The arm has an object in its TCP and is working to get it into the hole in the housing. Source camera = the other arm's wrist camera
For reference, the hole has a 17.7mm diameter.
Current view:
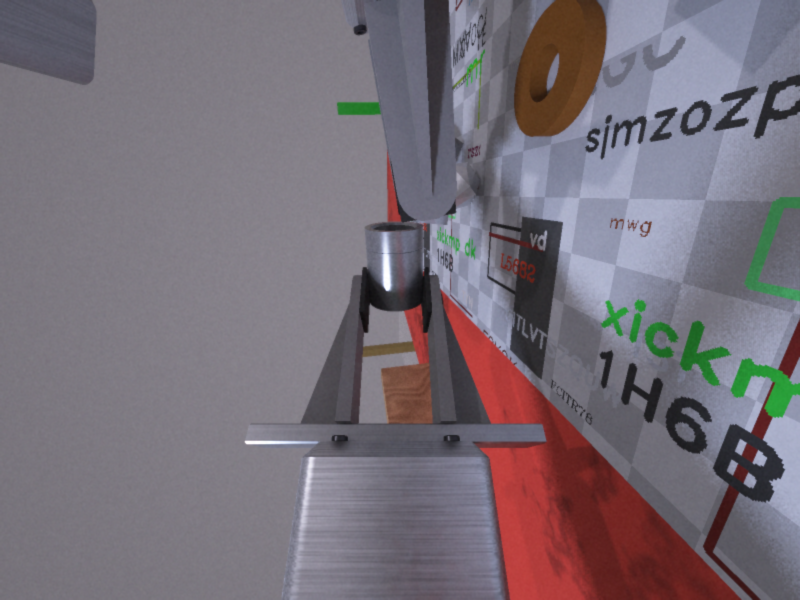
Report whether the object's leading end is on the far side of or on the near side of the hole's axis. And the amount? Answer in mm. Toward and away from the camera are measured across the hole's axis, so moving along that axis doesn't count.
Hard to tell from this view: probably between 6.0 mm to the near side and 4.0 mm to the far side. A closer look or another angle would help.

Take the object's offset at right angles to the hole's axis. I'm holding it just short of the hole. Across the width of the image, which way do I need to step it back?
To the left.

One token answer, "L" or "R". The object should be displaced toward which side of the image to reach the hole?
L

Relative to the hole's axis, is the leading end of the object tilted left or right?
left

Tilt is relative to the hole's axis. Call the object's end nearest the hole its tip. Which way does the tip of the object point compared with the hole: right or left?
Left

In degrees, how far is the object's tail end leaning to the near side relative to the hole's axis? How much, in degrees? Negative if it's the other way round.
-8.1

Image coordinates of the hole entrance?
(393, 226)

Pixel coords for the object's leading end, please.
(426, 222)

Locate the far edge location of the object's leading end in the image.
(425, 222)

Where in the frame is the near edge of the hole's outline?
(392, 230)

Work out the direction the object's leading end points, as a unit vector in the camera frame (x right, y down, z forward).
[-0.09, 0.96, 0.26]

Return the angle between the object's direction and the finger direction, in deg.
16.4

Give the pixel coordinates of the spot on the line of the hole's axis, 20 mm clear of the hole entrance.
(392, 175)

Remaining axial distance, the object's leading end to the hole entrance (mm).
1.7 mm

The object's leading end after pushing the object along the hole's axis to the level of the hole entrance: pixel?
(426, 226)
